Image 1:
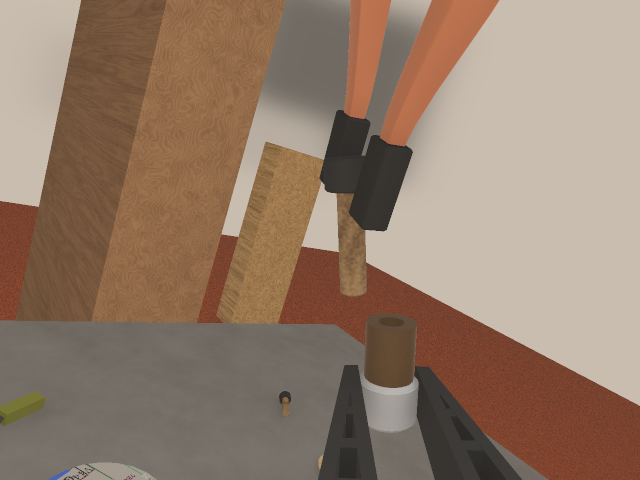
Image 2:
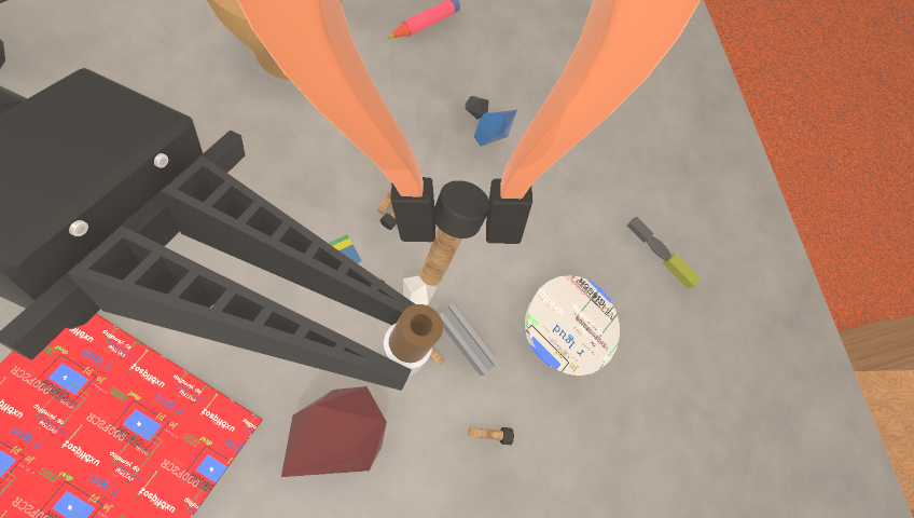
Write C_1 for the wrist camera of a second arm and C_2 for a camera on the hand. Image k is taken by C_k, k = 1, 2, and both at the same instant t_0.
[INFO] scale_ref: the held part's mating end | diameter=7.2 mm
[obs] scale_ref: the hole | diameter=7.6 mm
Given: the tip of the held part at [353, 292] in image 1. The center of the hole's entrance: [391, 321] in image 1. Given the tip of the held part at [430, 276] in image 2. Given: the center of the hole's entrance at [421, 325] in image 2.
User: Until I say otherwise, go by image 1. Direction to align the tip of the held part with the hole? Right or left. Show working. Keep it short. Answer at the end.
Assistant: Leading end at [353, 292], hole at [391, 321]
Gap along the axis ≈ 9.9 mm
Pushed straight in, it lands at [352, 326]
Its miss has a component of 38.8 px left
Scale that way ≈ 3.58 px/mm
Offset = 38.8 / 3.58 = 10.8 mm
Answer: Right

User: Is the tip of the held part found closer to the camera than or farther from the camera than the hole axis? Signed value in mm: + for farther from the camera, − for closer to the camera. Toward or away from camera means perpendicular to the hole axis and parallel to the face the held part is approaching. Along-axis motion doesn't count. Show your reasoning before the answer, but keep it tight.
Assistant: Image 1: leading end at [353, 292], hole at [391, 321]
Image 2: leading end at [430, 276], hole at [421, 325]
Let g be the gap along the axis, d the offset away from image 1's camera, and s the offset to the right in image 1
s ≈ -10.9 mm
In image 1 it looks 7.1 mm out along the axis: 0.94 g + 0.34 d + 0.01 s = 7.1
In image 2 it looks -6.2 mm across the axis (right is positive): 1.0 d + 0.02 s = -6.2
Solving: g = 9.8 mm, d = -6.0 mm
Answer: -6.0

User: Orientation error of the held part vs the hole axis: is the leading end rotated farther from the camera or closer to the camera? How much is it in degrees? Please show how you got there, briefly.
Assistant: If it were straight, the held part would be seen about 73° from end-on
It's seen about 70° from end-on
Its tail end leans 73 - 70 = 3° closer to the camera, so its leading end points farther from the camera
Answer: Farther, 3°
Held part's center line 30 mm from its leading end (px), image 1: [350, 182]
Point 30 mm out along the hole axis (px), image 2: [450, 282]
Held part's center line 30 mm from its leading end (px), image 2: [458, 215]
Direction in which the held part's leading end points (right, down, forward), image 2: [-0.29, 0.57, 0.77]
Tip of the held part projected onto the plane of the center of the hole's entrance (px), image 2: [422, 290]
